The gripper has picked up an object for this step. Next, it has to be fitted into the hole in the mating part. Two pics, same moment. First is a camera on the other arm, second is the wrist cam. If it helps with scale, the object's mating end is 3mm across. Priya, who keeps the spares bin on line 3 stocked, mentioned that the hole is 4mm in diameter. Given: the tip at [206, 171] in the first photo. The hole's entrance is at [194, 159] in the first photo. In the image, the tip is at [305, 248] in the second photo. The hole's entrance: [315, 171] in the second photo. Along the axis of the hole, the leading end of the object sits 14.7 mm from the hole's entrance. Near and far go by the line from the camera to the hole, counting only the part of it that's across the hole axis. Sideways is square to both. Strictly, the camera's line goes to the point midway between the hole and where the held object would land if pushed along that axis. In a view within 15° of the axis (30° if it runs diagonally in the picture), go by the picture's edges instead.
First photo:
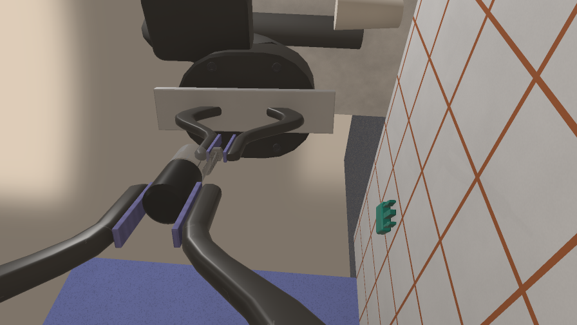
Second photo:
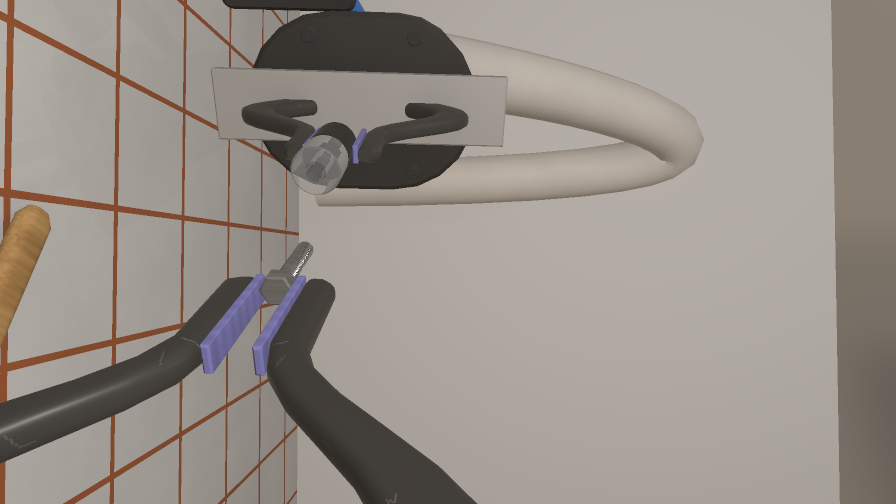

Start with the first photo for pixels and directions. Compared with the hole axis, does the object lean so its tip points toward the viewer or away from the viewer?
Away
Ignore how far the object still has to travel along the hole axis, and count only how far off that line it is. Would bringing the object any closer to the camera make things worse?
No
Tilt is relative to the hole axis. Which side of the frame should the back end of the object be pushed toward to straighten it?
Left
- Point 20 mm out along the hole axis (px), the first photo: [208, 137]
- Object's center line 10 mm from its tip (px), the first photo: [213, 159]
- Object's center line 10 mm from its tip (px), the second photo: [289, 272]
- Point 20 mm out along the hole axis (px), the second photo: [292, 204]
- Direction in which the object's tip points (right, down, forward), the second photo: [0.03, -0.36, 0.93]
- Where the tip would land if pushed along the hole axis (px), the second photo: [320, 220]
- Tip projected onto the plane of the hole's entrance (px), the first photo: [196, 191]
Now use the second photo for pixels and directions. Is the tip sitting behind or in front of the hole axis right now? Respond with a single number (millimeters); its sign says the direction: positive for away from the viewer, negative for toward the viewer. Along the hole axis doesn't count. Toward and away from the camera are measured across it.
8.4
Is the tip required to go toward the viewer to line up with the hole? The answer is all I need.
Yes
